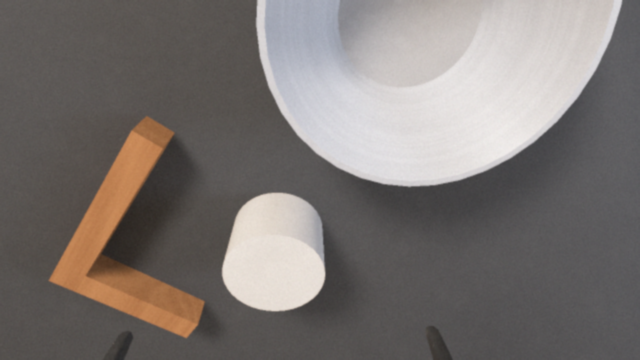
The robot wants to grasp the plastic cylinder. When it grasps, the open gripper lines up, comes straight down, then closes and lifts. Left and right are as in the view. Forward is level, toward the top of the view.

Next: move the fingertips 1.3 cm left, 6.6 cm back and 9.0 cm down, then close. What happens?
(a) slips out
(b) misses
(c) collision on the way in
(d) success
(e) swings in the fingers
b

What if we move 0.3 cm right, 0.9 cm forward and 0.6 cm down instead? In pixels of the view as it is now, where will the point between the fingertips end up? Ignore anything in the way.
(289, 302)

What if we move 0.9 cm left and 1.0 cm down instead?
(259, 311)

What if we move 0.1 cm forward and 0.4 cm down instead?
(281, 320)

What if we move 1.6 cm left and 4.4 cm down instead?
(252, 252)

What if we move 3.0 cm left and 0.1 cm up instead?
(196, 337)
